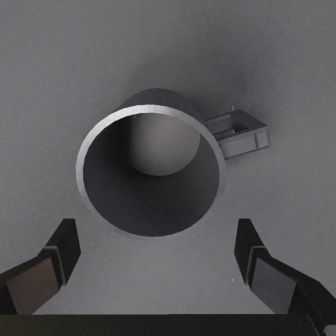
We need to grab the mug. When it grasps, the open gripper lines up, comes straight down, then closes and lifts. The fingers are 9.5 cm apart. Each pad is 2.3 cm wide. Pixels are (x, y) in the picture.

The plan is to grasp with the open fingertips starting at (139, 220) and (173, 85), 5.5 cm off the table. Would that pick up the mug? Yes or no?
Yes
